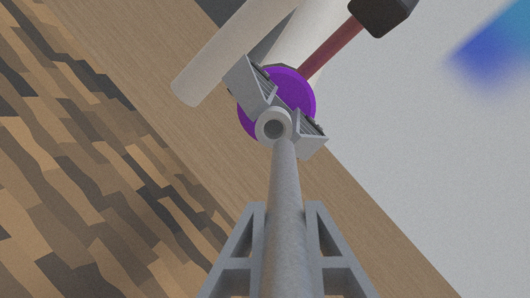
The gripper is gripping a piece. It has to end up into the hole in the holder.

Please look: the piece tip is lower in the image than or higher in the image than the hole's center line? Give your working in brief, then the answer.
Tip at [283, 148], hole at [273, 129]
Gap along the axis ≈ 21.3 mm
Pushed straight in, it lands at [283, 140]
Its miss has a component of 10.1 px toward the bottom of the picture
Scale that way ≈ 1.83 px/mm
Offset = 10.1 / 1.83 = 5.5 mm
Answer: Lower
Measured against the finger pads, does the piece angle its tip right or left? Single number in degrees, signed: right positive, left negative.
0
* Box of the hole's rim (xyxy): [263, 119, 283, 139]
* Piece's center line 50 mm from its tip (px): [284, 179]
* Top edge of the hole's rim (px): [273, 119]
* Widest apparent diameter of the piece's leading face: 22 px
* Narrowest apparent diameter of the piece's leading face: 21 px
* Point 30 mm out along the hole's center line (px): [272, 141]
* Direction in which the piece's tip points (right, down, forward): [0.03, -0.22, 0.97]
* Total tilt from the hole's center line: 0 degrees
